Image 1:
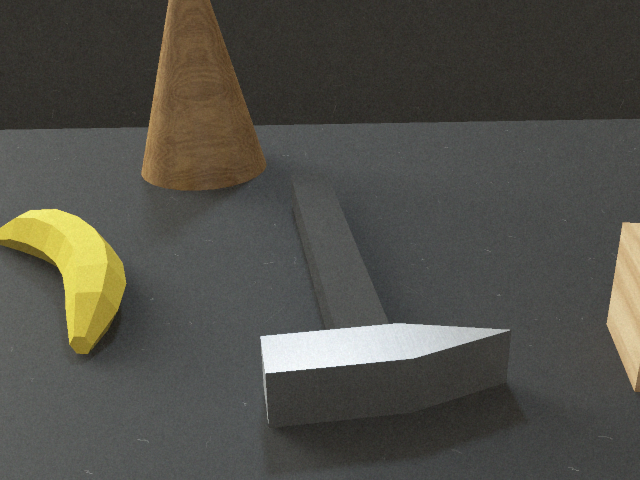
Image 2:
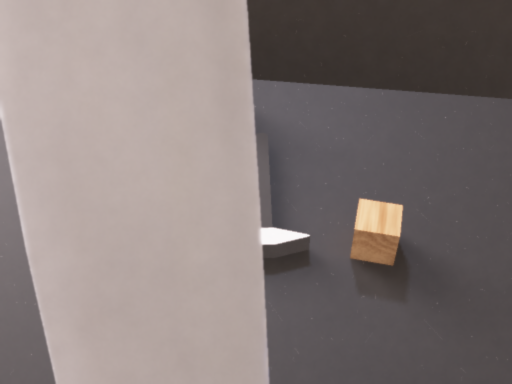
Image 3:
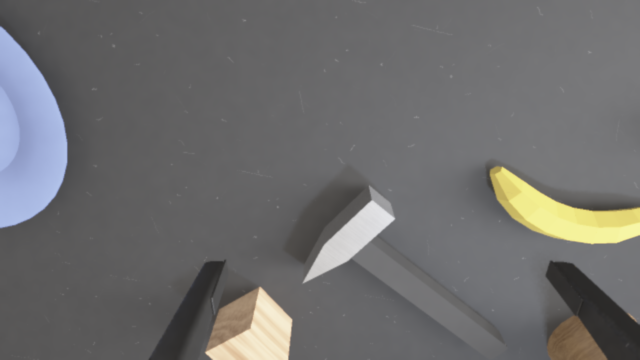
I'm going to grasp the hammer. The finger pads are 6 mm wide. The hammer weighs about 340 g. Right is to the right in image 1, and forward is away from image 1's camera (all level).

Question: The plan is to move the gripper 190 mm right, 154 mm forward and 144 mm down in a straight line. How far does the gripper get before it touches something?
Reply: About 247 mm
